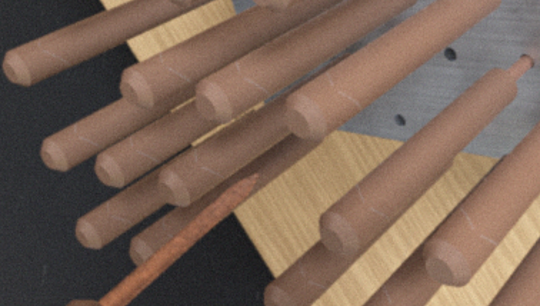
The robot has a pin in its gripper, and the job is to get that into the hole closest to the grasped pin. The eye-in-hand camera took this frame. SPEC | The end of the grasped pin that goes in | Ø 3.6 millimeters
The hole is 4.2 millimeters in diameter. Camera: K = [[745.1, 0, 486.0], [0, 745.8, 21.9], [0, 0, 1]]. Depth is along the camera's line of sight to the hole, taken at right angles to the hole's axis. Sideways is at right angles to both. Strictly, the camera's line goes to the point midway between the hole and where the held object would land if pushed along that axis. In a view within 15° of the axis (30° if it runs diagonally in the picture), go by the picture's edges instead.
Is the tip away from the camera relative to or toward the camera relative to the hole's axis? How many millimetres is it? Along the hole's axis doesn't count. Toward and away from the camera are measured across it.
Away, 3 mm
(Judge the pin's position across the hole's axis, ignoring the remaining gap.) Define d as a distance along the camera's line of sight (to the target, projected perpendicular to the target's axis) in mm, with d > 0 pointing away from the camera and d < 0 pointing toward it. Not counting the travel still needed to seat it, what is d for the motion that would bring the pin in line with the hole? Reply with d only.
-3
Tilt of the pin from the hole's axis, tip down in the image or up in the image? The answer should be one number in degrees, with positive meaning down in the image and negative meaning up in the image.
-5
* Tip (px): (258, 173)
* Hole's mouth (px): (450, 54)
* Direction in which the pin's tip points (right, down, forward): [0.46, -0.46, 0.76]
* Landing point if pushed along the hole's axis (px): (434, 45)
